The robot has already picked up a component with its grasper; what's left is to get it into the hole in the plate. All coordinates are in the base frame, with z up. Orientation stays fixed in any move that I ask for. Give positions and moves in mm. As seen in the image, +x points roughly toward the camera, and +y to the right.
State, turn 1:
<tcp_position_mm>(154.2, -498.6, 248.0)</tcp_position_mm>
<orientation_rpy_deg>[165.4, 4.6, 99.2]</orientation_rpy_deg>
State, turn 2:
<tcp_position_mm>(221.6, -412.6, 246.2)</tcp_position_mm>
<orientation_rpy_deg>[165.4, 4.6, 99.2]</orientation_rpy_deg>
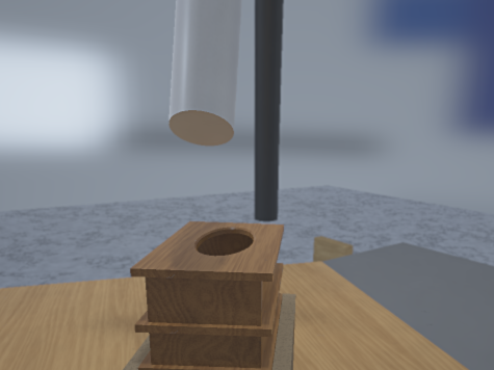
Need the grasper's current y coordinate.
-412.6

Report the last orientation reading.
[165.4, 4.6, 99.2]
